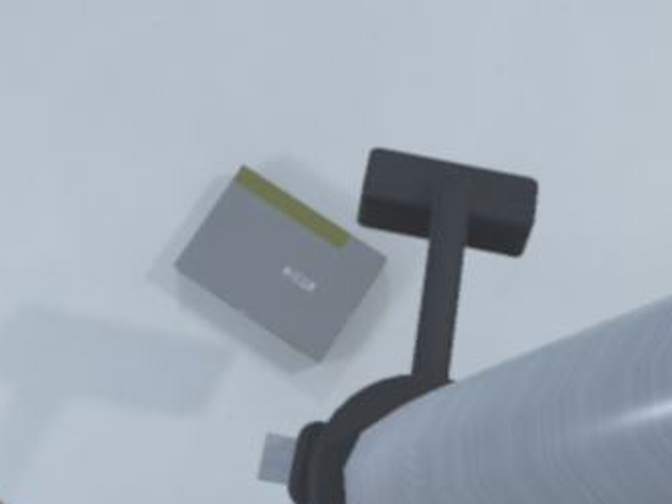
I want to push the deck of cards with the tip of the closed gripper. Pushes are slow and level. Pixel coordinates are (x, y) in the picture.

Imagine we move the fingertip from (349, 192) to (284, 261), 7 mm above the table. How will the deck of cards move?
It slides along with almost no turn.
